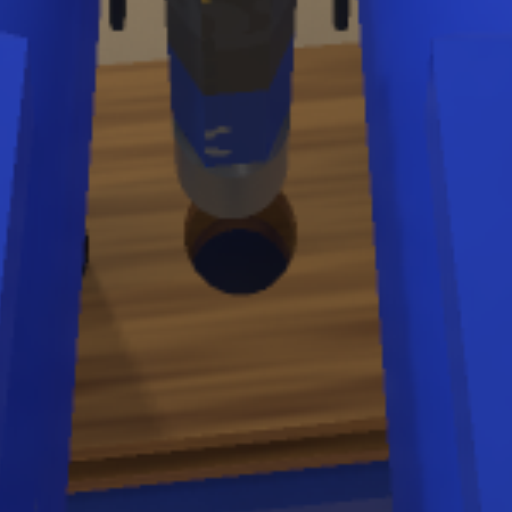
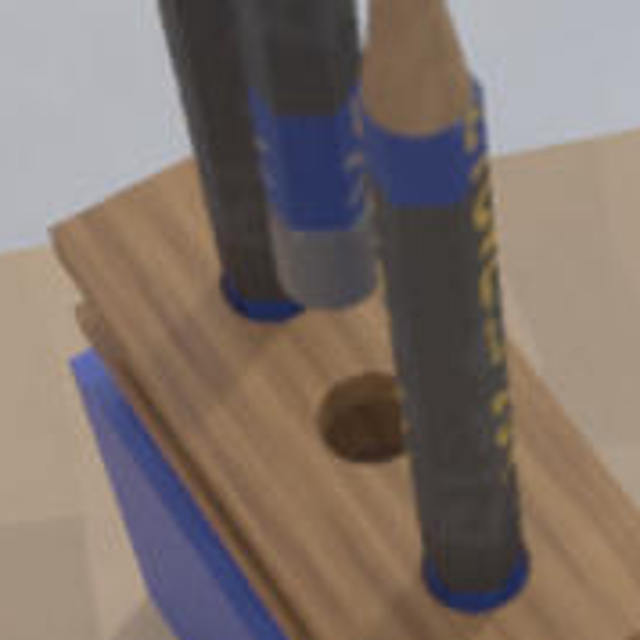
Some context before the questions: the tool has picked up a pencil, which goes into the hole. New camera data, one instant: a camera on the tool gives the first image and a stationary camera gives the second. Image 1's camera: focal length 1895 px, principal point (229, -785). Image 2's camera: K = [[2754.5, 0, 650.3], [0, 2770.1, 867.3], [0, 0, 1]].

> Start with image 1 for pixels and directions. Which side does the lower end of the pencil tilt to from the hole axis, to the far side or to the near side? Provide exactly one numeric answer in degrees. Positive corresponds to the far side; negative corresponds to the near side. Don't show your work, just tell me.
-2

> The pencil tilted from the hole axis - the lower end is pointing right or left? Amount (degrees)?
0°

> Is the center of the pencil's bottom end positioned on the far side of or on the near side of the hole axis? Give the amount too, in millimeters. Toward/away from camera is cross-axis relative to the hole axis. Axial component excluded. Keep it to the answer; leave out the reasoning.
1.1 mm to the near side

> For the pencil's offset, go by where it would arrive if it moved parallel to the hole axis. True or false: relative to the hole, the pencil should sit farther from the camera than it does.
True

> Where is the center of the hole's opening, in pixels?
(240, 232)

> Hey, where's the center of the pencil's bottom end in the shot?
(231, 161)

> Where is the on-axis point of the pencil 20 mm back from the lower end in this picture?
(231, 76)

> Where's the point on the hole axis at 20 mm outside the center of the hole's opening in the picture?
(241, 168)

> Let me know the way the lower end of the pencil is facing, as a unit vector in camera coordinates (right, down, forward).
[0.00, 0.71, 0.70]

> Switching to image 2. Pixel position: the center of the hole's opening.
(371, 418)

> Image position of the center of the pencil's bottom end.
(332, 273)

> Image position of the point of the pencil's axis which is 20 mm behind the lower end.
(314, 139)

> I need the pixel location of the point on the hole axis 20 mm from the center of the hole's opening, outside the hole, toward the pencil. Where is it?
(351, 308)

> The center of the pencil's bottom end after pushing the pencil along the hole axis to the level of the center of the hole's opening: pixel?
(358, 416)

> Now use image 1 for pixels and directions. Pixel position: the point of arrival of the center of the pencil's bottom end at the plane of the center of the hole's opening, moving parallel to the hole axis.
(231, 243)

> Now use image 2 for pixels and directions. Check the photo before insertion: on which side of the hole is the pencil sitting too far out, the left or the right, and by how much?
The left, 1.3 mm
